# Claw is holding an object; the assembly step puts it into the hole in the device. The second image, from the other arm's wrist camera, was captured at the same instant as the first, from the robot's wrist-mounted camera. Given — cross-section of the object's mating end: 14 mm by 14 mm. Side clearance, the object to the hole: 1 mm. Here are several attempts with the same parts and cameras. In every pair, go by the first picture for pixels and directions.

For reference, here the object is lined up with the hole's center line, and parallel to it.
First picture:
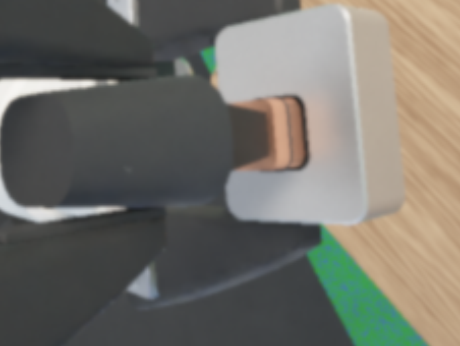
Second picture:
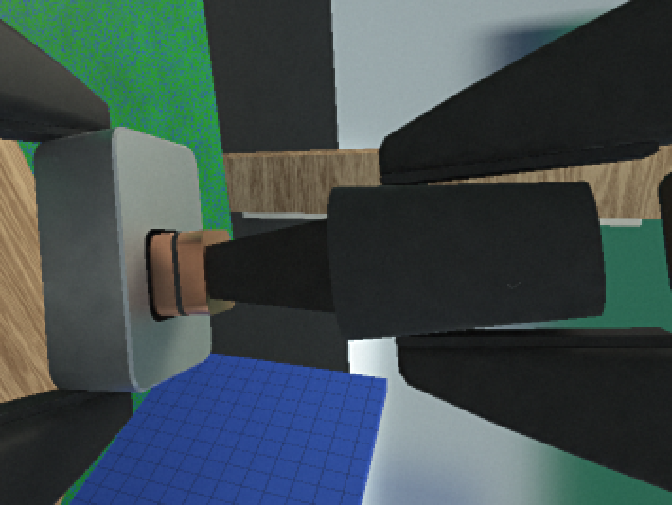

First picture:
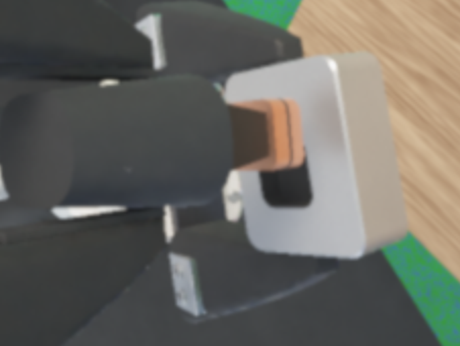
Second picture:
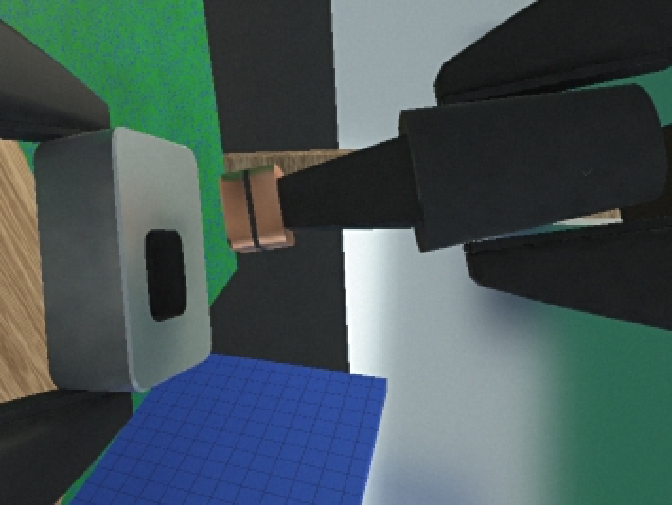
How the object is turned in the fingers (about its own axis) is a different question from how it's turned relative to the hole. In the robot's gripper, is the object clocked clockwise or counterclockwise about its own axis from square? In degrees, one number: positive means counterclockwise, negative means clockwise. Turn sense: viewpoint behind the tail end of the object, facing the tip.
0
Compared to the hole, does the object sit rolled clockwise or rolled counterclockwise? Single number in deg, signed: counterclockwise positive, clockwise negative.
-2
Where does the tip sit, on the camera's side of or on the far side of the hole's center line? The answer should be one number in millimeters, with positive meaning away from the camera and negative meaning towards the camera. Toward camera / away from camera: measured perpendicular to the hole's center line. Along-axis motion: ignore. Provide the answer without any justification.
-9.8
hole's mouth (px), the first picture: (282, 173)
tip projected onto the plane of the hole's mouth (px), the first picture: (305, 128)
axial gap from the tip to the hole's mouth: 9.7 mm

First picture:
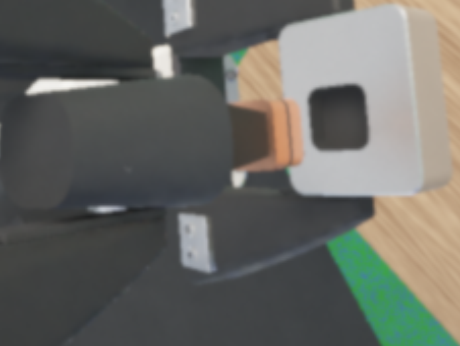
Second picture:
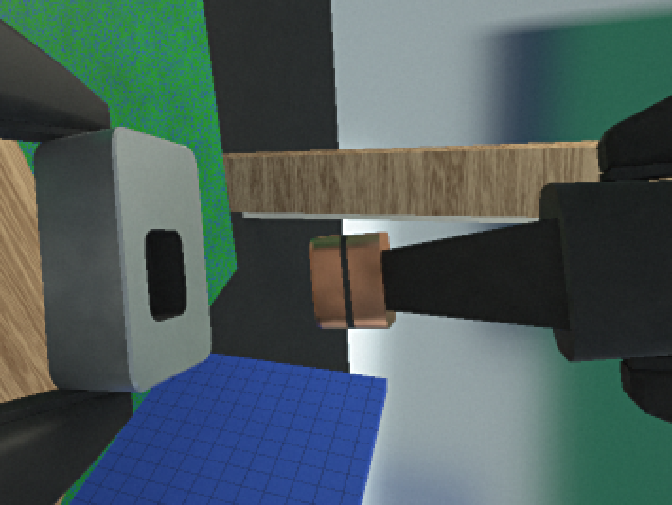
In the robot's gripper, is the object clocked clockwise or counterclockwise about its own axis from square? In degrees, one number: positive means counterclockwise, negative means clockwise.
0
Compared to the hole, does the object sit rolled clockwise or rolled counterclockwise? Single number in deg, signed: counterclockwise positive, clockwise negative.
0
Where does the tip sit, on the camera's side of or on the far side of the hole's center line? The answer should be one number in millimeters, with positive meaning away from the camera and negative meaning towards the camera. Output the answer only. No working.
-0.8
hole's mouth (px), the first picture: (337, 118)
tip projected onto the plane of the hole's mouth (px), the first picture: (341, 129)
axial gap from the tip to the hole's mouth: 26.3 mm

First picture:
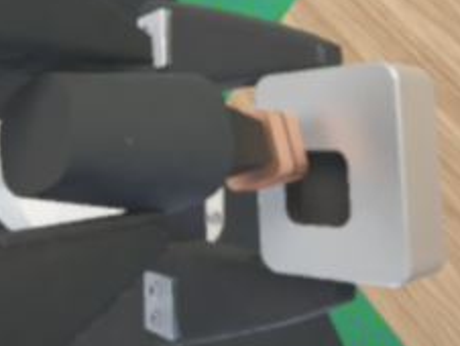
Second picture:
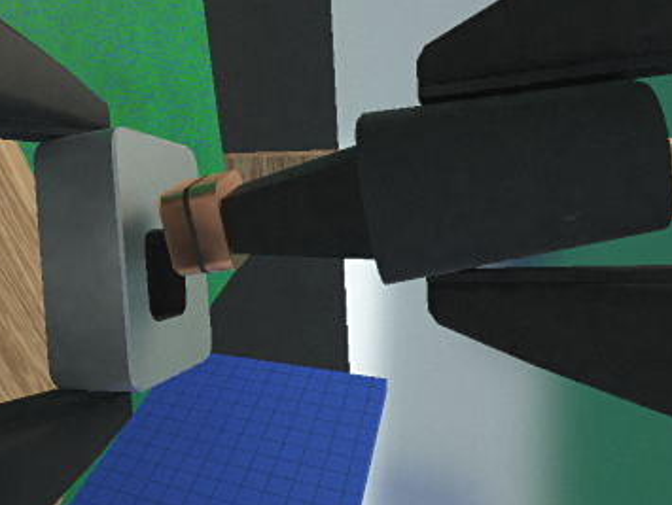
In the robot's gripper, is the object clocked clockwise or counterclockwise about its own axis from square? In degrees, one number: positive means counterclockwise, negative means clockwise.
15
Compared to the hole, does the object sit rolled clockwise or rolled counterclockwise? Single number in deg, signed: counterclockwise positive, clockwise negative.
16
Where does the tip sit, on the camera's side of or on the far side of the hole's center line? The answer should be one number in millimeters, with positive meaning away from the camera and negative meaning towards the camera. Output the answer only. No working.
5.0
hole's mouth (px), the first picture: (315, 187)
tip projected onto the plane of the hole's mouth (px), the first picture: (292, 151)
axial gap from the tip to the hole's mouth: 5.7 mm

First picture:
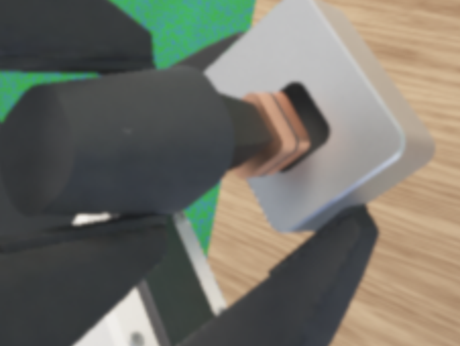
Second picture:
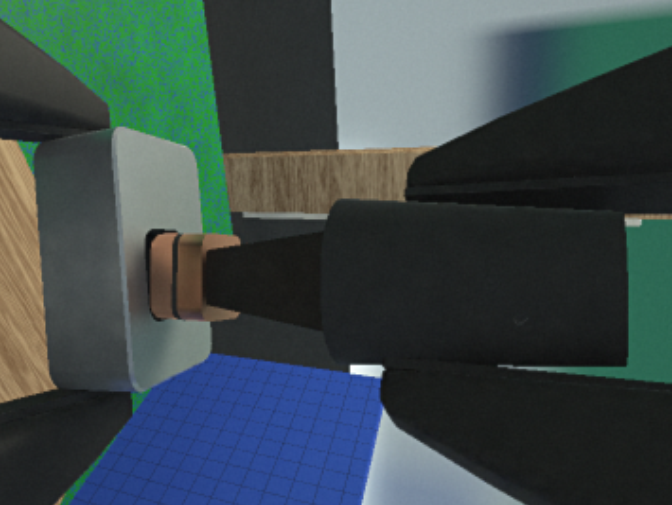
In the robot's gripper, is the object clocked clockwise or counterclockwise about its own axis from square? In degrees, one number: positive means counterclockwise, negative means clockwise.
29
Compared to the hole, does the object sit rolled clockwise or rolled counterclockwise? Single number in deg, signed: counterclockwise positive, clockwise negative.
-3
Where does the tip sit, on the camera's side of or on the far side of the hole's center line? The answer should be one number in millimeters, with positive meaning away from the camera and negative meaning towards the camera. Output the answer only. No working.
1.6
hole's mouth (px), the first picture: (288, 126)
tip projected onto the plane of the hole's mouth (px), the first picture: (280, 134)
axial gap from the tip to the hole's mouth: 2.1 mm

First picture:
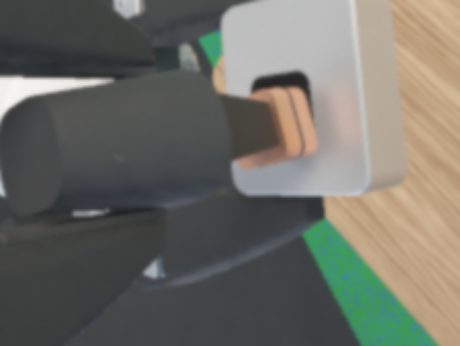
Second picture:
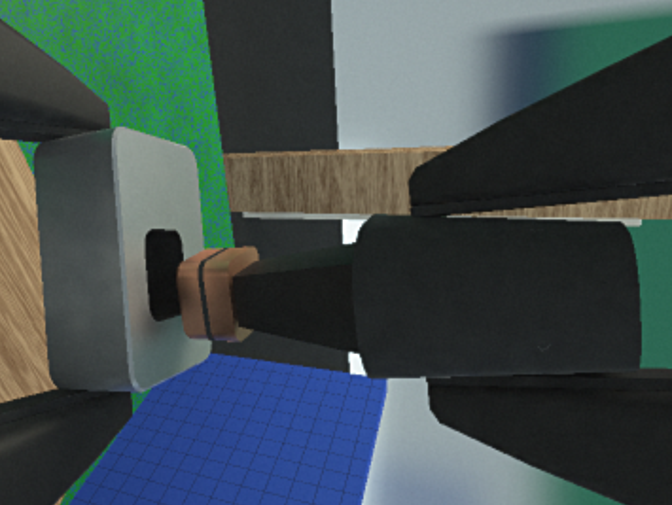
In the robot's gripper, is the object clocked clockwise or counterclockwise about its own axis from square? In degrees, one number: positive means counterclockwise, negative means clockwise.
11
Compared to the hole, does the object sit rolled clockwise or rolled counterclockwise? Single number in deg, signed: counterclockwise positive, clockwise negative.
11
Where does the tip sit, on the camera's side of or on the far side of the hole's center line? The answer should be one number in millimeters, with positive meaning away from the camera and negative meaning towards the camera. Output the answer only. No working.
-3.9
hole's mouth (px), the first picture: (280, 109)
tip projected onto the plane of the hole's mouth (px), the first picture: (297, 126)
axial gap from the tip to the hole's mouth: 3.8 mm
